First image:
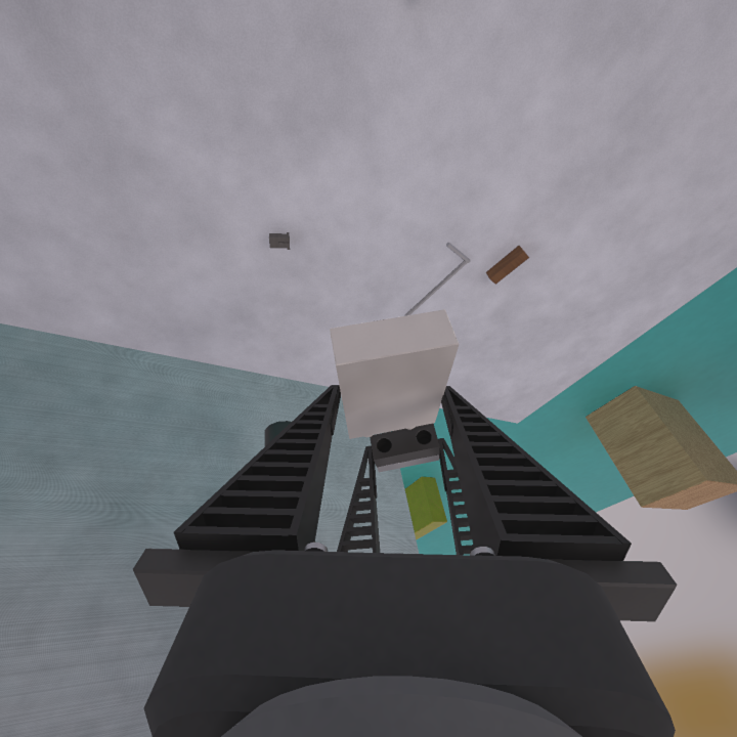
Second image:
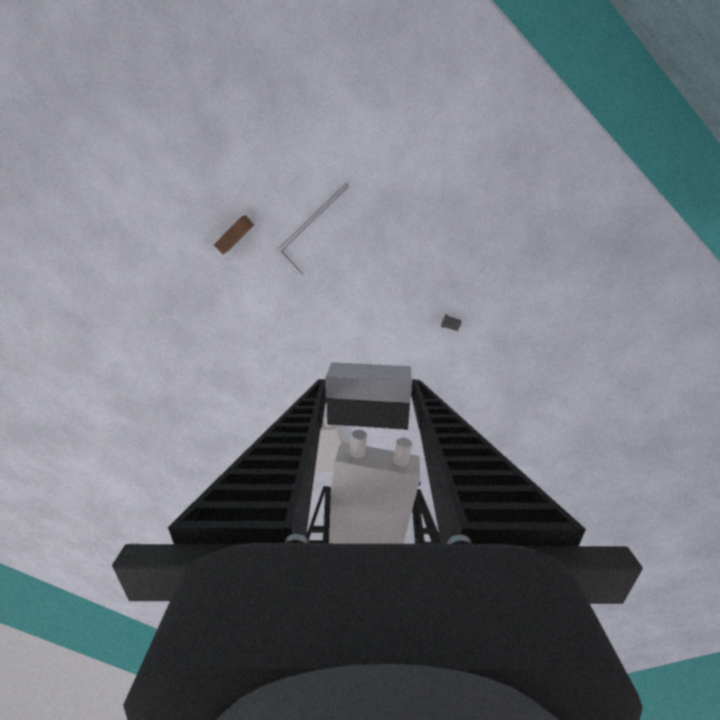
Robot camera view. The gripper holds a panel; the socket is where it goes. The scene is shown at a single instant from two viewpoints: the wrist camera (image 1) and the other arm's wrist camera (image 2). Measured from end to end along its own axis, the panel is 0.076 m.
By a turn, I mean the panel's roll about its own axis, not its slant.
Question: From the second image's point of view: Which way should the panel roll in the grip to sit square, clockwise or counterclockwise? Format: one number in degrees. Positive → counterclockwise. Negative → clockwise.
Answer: 12.4
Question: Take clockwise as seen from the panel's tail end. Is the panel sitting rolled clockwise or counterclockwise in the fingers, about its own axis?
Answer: Counterclockwise
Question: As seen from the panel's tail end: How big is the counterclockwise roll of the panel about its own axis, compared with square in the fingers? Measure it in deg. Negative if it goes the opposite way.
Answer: 12.4
